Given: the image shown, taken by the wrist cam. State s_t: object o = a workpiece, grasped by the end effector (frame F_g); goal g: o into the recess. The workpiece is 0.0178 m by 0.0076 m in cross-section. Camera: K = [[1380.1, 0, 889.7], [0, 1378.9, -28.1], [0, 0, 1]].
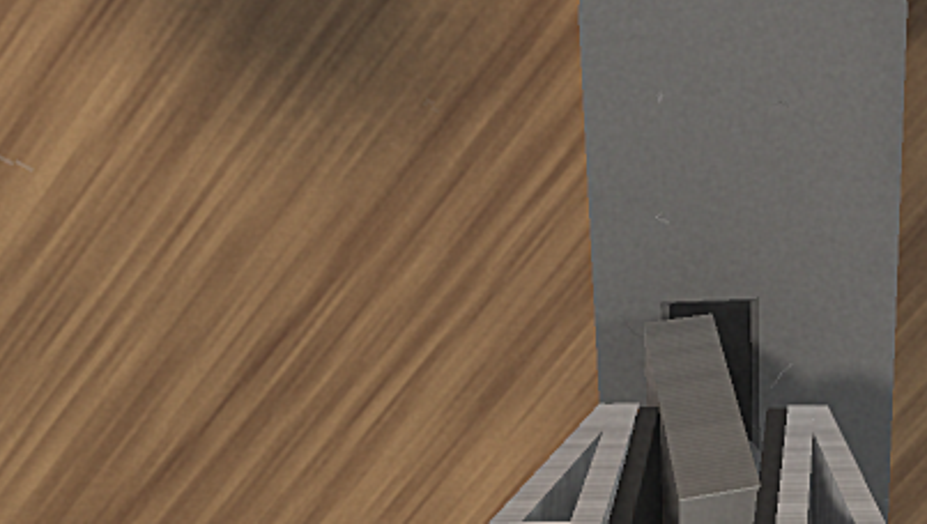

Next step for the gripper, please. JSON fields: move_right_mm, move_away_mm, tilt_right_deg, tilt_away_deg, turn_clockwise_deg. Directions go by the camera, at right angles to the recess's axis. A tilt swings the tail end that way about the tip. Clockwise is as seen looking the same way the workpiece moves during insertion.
{"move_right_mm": 3.5, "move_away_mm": -0.1, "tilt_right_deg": -9, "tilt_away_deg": 1, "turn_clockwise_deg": 0}
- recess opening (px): (711, 379)
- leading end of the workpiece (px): (679, 384)
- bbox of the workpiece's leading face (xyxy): [643, 313, 714, 454]
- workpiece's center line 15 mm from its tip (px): (700, 473)
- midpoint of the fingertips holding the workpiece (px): (714, 478)
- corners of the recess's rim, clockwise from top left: (668, 308), (751, 304), (752, 446), (672, 450)
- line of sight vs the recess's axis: 37.0°
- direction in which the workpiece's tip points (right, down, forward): [-0.28, -0.34, 0.90]
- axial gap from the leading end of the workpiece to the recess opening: 0.8 mm
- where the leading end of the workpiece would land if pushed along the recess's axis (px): (680, 380)
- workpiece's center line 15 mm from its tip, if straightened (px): (676, 476)
